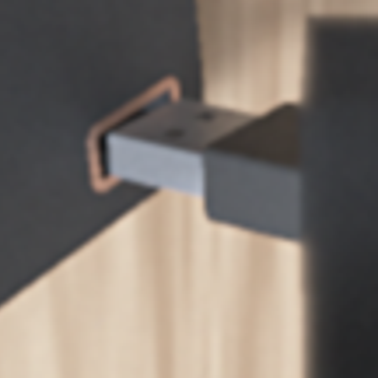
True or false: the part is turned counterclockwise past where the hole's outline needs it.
False
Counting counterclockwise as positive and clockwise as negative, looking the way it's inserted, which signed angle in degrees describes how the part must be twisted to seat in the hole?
6°
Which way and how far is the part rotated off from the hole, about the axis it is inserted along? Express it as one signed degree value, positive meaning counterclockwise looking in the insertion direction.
-6°
